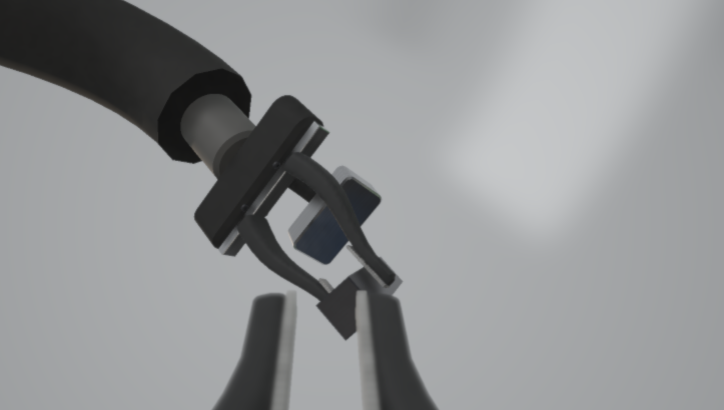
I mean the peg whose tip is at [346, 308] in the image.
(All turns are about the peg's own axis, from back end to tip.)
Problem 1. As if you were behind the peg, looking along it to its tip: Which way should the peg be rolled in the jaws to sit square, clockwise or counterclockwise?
clockwise
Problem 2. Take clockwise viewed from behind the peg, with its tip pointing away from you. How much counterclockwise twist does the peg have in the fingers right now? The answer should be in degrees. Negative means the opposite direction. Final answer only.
+7
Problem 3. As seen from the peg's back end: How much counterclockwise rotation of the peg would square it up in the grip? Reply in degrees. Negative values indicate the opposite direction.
-7
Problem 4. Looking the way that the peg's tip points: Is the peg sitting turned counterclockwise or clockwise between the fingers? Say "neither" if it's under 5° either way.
counterclockwise
